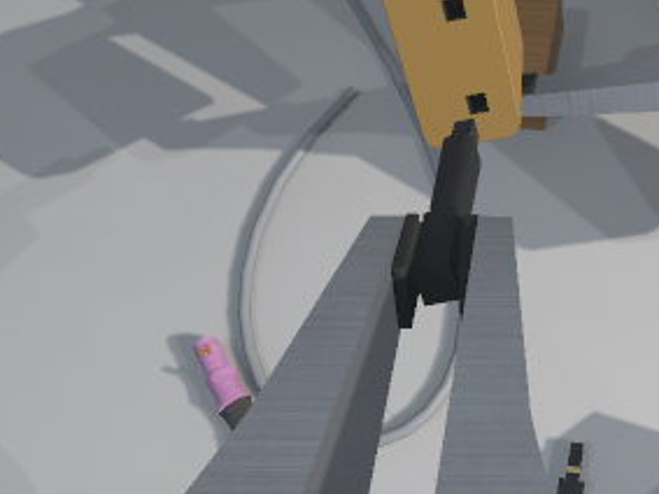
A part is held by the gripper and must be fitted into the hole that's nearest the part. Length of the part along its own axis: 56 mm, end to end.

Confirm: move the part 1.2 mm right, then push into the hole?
Not yet. Roll the part 2° clockwise, as seen from its back end. Then make that move, and slide it straight in.
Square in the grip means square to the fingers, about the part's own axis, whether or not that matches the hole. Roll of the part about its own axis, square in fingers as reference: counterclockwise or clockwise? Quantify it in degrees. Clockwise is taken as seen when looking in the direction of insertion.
Hard to tell from this view: probably between 5° counterclockwise and 36° counterclockwise. I'd look again from closer, or from another side.
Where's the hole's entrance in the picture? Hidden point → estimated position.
[477, 103]
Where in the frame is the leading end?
[466, 129]
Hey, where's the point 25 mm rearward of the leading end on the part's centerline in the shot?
[456, 184]
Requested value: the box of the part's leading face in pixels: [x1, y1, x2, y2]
[454, 117, 479, 140]
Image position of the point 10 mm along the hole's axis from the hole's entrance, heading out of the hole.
[474, 121]
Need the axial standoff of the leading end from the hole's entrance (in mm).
15.8
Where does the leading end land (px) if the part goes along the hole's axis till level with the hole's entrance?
[472, 100]
